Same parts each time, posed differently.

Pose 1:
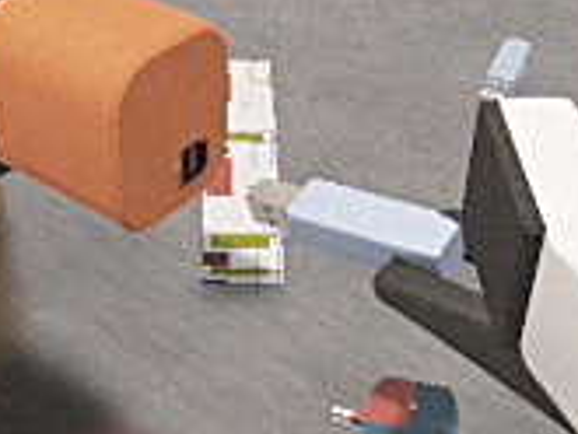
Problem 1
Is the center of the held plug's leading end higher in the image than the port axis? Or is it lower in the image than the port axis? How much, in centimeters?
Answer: Lower, 0.13 cm

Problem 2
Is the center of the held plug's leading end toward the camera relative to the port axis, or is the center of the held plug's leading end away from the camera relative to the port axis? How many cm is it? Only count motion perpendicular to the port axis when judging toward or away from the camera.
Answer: Away, 0.12 cm

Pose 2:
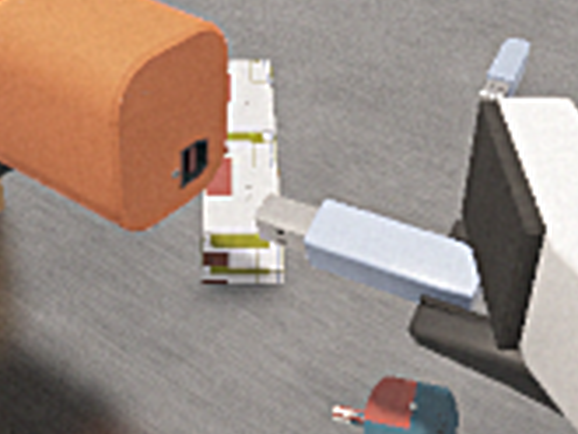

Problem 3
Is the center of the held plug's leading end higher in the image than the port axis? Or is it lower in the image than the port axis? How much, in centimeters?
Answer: Lower, 0.38 cm

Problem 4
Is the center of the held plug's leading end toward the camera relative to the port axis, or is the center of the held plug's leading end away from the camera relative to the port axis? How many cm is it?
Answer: Toward, 0.46 cm

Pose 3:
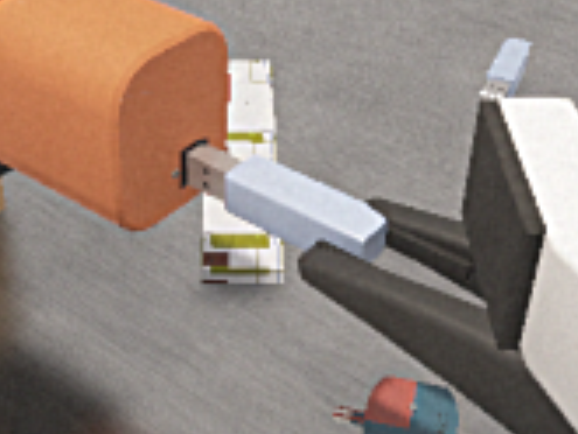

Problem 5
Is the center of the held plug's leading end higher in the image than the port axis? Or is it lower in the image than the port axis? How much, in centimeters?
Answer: 0.00 cm

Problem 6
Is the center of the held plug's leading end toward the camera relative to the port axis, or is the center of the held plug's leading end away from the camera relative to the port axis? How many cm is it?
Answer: 0.00 cm

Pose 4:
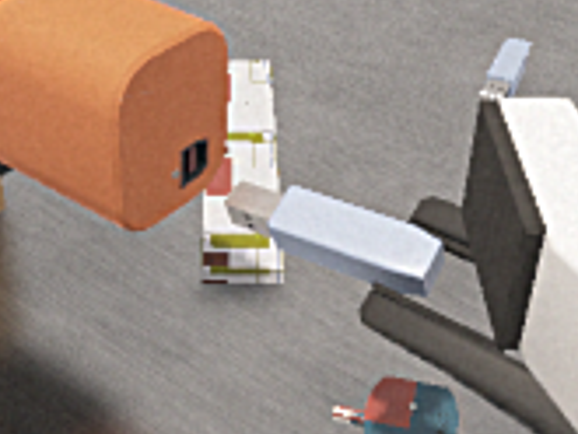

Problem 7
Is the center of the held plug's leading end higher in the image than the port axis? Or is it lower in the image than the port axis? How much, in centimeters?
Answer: Lower, 0.39 cm

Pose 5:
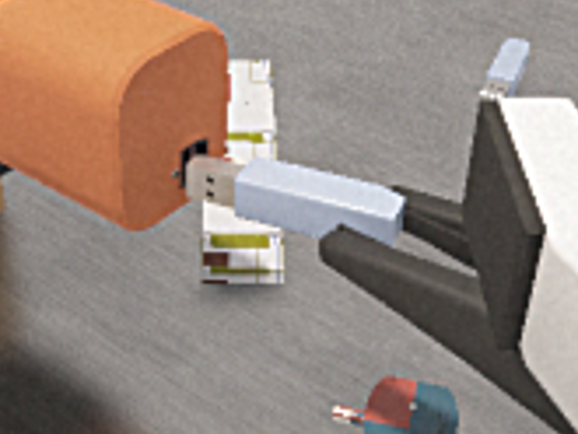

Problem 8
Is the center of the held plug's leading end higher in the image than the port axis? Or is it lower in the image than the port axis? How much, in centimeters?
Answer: Lower, 0.26 cm

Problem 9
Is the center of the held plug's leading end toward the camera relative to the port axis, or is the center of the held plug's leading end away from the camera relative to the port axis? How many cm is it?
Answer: Toward, 0.27 cm

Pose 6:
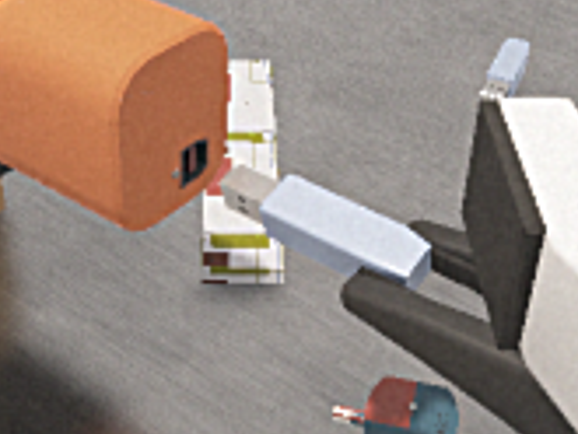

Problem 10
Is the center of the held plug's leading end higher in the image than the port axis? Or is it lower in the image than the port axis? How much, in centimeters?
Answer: Lower, 0.09 cm

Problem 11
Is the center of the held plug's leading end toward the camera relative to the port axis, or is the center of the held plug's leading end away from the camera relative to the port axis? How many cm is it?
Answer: Toward, 0.16 cm

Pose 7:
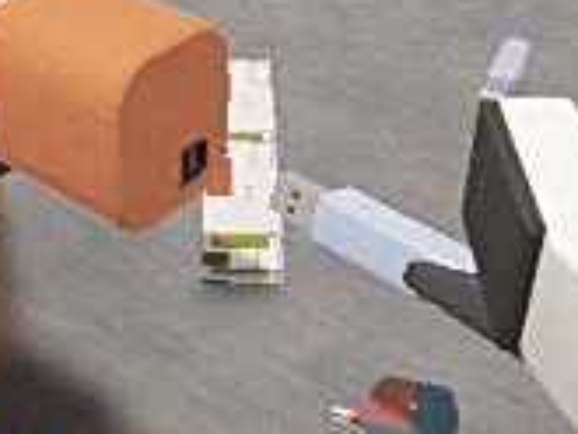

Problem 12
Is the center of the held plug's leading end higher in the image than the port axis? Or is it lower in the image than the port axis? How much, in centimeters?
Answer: Higher, 0.27 cm

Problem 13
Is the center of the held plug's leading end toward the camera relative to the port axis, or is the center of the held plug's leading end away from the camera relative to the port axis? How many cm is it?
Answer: Toward, 0.11 cm

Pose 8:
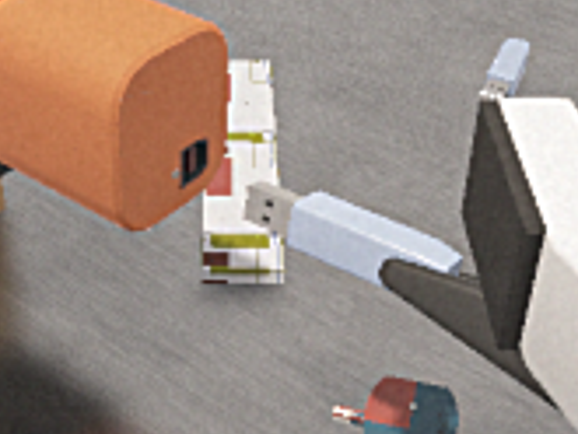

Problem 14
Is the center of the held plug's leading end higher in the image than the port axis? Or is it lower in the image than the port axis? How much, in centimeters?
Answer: Lower, 0.16 cm

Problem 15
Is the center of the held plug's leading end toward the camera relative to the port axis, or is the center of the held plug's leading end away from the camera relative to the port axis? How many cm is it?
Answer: Away, 0.15 cm
